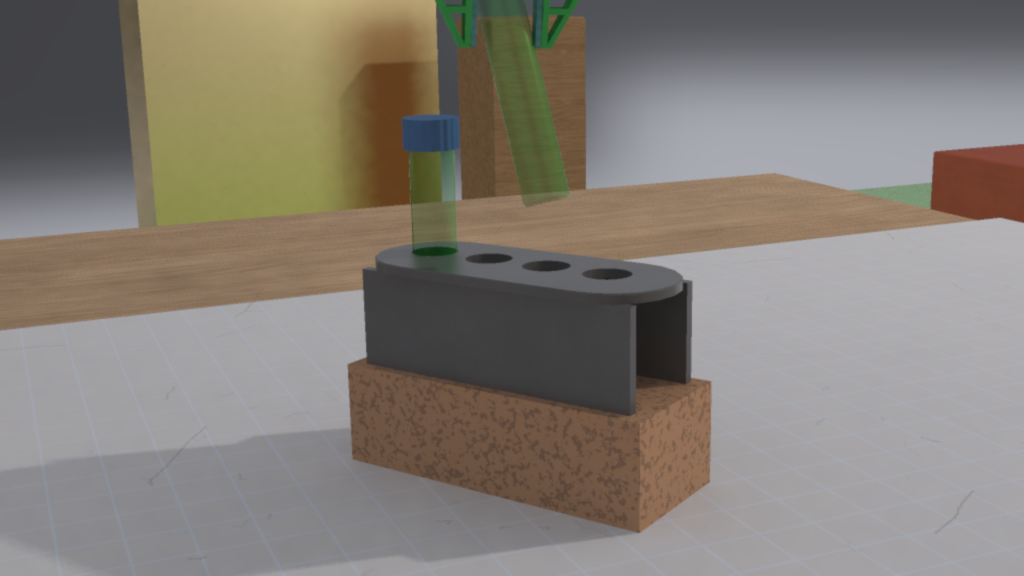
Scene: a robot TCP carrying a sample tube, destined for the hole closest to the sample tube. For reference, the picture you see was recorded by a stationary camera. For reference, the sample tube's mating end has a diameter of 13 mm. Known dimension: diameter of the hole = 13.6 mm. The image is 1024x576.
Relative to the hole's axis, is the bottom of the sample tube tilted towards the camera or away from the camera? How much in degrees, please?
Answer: towards, 11°

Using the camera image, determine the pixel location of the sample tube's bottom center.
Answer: (547, 202)

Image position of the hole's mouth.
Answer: (546, 265)

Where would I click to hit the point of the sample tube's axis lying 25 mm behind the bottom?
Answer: (526, 113)

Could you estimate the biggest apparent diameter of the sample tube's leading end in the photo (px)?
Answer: 43 px

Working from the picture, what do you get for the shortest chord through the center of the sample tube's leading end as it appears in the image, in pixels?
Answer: 1 px

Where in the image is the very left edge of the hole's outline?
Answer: (521, 266)

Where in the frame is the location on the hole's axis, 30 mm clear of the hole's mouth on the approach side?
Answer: (544, 157)

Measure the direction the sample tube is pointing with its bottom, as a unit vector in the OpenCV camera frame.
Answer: [0.23, 0.97, 0.04]

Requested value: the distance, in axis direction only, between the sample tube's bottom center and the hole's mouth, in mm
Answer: 17.5 mm

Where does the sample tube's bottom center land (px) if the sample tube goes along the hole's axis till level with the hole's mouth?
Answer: (548, 264)

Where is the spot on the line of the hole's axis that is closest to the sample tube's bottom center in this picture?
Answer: (545, 203)

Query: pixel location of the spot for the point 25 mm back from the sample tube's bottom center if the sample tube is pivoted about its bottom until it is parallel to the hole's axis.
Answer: (546, 110)

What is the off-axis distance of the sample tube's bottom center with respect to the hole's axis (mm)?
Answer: 2.3 mm

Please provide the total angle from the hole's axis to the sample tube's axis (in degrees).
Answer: 17°
